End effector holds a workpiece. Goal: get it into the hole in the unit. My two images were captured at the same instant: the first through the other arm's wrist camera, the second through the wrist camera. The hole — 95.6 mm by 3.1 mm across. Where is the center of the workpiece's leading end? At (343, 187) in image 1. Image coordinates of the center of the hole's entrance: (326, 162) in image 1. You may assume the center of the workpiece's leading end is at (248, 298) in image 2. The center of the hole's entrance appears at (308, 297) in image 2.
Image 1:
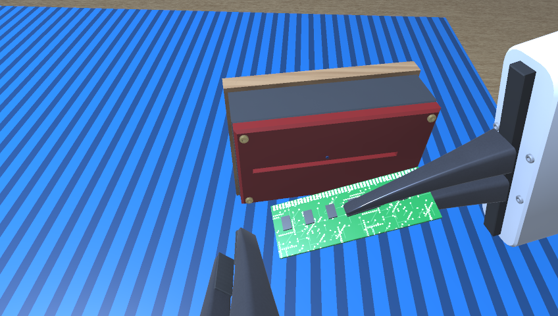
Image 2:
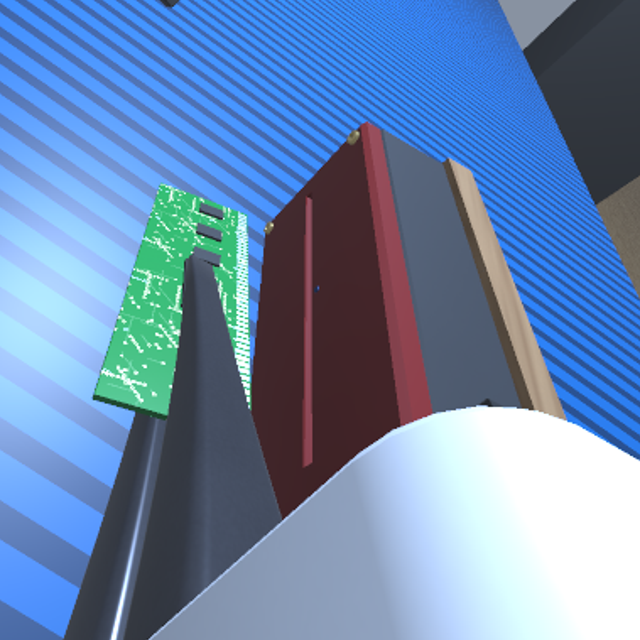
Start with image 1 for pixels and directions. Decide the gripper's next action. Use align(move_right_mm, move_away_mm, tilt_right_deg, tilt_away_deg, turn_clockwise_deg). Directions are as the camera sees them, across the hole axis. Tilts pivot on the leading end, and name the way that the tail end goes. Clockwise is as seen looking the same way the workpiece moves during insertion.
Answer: align(-4.4, -6.2, 3, -8, 15)
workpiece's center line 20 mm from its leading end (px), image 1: (352, 215)
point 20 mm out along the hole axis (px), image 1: (334, 185)
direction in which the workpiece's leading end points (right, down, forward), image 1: [-0.16, -0.79, 0.58]
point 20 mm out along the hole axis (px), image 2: (253, 271)
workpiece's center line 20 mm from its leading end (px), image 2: (184, 276)
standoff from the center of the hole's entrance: 18.5 mm
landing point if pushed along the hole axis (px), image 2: (299, 321)
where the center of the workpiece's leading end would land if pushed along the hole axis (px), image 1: (335, 165)

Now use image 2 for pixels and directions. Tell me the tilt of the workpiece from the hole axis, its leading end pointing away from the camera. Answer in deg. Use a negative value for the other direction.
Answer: -6

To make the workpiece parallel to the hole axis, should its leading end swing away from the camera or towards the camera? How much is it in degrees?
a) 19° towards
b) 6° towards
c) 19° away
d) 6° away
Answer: d
